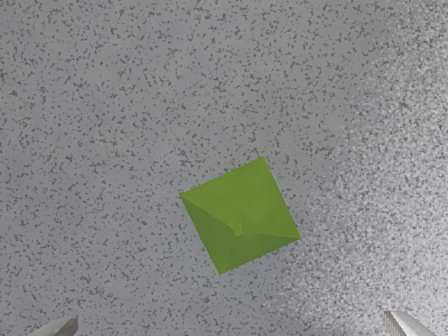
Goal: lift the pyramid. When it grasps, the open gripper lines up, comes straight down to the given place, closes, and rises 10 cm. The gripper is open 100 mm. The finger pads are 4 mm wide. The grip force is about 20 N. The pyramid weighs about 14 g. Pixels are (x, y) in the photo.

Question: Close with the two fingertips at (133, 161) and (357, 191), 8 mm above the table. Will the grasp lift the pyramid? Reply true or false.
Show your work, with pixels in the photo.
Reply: Way in: clear.
The fingers overlap it by 1 mm from their tips.
They meet a corner or a slope.
That's too steep for friction to hold.
Answer: false
